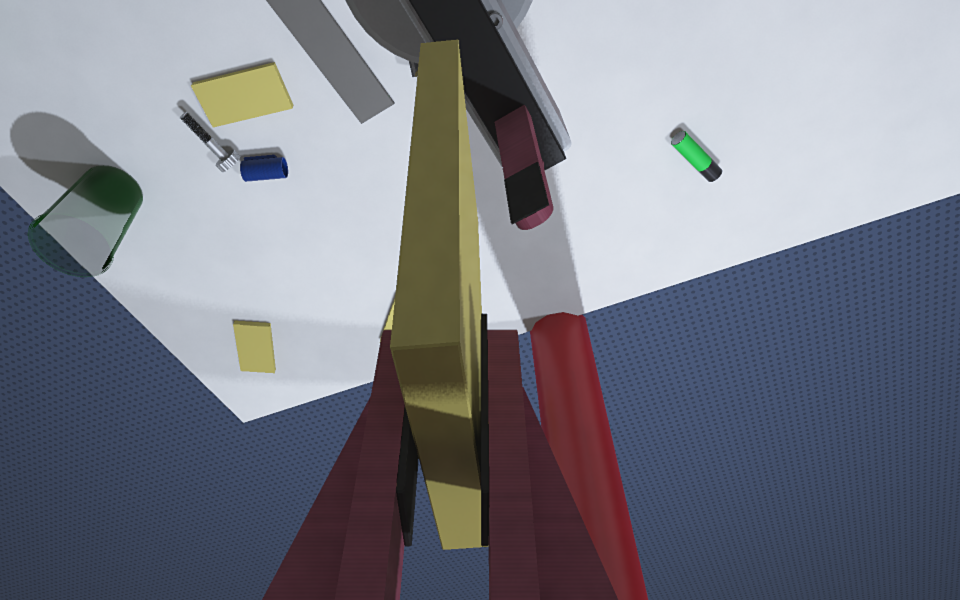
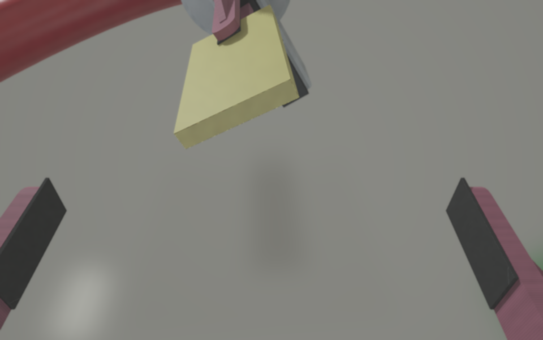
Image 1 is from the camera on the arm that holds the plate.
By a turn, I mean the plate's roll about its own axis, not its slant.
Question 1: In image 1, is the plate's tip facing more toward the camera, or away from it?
Away
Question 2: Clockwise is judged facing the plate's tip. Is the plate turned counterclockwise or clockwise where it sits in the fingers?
Clockwise
